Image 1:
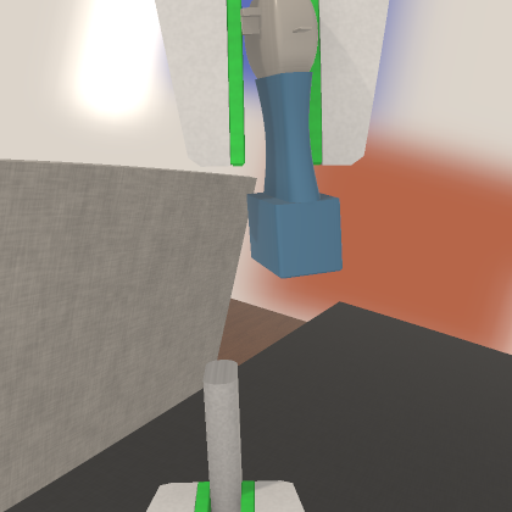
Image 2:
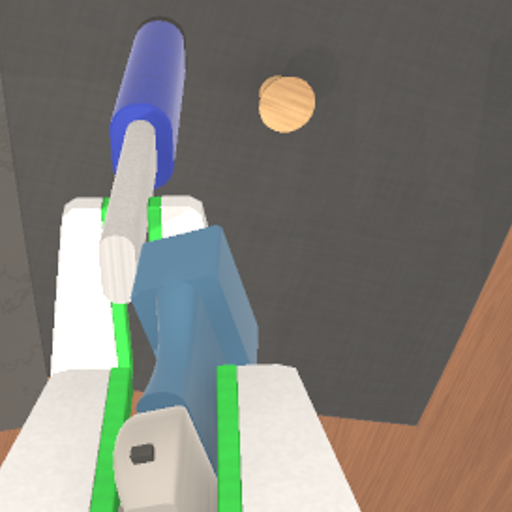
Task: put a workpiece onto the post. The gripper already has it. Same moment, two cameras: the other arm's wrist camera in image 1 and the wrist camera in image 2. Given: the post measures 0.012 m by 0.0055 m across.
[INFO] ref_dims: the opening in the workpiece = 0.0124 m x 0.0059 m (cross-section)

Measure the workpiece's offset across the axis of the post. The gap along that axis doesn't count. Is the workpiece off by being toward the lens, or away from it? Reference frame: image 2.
Toward the lens, 9.0 mm.
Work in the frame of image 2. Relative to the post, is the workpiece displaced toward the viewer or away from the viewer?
Toward the viewer
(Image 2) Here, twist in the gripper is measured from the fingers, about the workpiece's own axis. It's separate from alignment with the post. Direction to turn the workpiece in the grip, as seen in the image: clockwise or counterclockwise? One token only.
clockwise
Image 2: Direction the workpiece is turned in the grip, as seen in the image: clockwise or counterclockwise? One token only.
counterclockwise
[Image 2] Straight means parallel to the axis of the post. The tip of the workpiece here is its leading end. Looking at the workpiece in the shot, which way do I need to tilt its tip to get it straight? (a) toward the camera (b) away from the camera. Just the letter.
b
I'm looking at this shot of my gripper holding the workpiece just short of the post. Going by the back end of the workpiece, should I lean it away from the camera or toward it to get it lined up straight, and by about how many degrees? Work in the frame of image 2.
Toward the camera, 3°
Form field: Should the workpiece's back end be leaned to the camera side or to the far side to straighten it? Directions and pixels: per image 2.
The back end should be leaned 3° to the camera side.
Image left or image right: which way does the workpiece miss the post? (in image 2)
Image right
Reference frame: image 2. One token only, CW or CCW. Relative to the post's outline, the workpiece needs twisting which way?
CW
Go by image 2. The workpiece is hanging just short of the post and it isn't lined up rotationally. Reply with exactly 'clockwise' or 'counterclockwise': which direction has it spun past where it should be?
counterclockwise
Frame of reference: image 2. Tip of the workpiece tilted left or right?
Right
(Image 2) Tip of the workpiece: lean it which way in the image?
Left
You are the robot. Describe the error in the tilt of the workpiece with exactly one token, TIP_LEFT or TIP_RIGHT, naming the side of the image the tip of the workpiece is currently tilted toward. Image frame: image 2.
TIP_RIGHT
